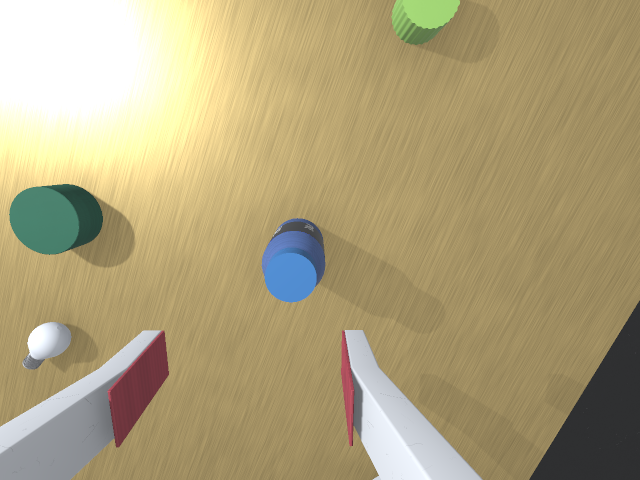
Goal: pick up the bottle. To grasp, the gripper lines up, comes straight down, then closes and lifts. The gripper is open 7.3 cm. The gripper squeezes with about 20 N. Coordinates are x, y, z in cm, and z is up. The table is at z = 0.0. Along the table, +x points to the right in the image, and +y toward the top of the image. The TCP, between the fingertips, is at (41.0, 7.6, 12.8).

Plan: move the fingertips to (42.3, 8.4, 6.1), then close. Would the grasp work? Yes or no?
Yes

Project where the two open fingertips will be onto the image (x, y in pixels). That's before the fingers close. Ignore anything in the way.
(233, 280) and (355, 280)

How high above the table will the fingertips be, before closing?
6.1 cm

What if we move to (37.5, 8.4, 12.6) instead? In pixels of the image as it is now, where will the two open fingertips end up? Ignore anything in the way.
(80, 332) and (256, 331)

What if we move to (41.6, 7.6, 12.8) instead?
(181, 352) and (355, 352)

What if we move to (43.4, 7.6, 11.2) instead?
(232, 334) and (389, 333)

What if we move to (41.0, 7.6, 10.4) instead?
(187, 325) and (338, 324)

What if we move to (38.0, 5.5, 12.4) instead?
(106, 389) and (272, 388)

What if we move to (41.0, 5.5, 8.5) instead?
(203, 344) and (335, 344)

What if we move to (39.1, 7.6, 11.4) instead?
(137, 336) and (297, 336)

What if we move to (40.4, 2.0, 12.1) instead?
(170, 451) and (325, 451)
